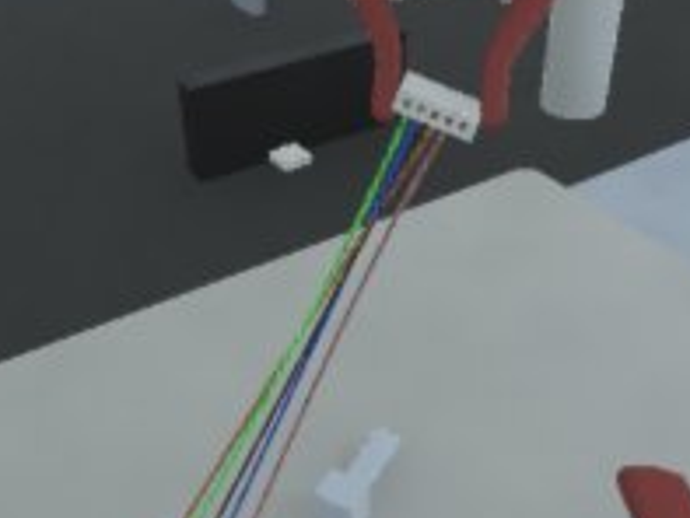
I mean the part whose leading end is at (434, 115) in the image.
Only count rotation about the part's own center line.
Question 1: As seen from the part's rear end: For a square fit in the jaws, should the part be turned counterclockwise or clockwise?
clockwise

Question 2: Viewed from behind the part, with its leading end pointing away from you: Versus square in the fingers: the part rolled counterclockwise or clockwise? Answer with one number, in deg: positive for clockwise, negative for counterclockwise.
-19

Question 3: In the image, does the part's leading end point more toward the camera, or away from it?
toward
